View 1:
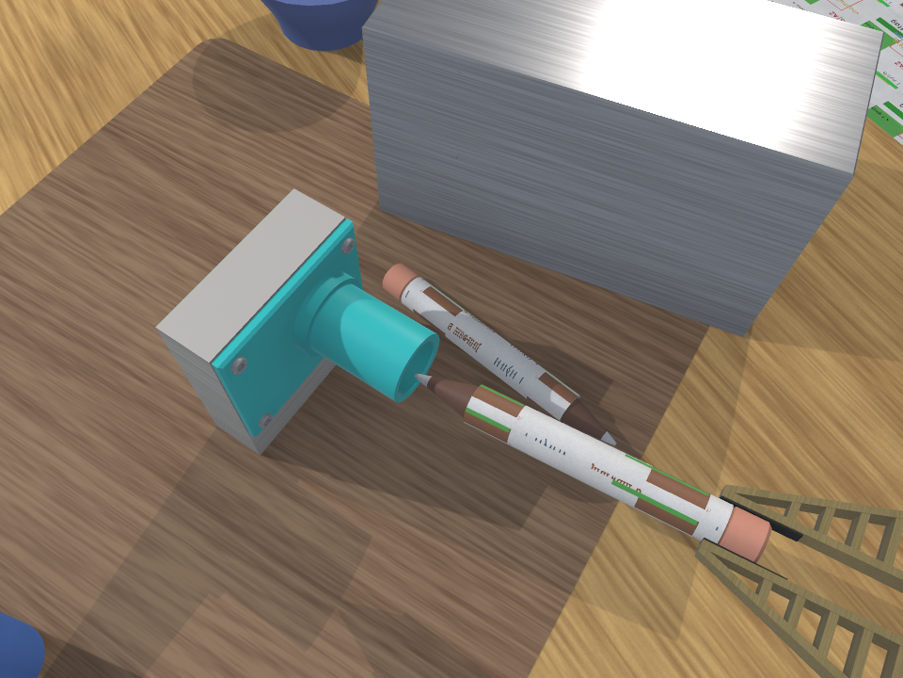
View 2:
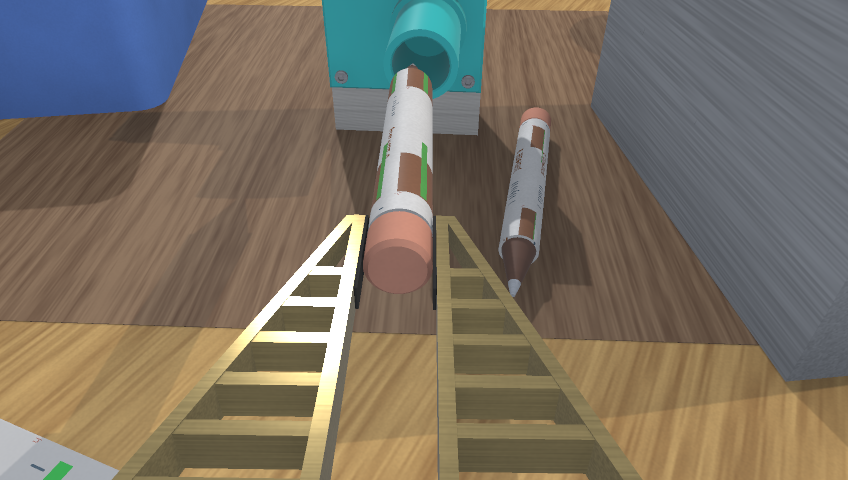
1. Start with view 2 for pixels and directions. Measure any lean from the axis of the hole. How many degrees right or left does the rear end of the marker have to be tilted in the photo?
3° left.

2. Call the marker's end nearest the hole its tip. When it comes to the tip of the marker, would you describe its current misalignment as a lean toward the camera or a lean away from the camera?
Away

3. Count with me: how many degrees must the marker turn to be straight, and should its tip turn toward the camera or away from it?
5 degrees, toward the camera.

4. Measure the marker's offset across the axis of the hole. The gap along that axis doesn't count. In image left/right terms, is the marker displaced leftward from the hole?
Yes

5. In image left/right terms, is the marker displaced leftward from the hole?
Yes
